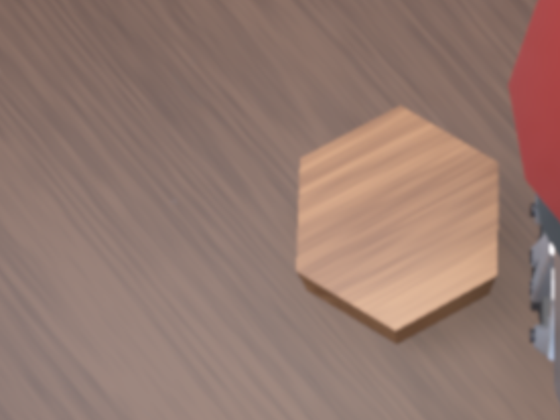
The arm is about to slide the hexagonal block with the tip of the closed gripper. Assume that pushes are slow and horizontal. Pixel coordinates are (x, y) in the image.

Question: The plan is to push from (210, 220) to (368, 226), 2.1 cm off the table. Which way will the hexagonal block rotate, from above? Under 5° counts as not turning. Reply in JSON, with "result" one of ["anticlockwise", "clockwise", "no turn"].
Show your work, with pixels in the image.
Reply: In the image, it goes mostly right.
The center of mass is at (398, 229).
The push's line passes through the center of mass.
Pushing right, through the center of mass, slides it with almost no turn.
Answer: {"result": "no turn"}
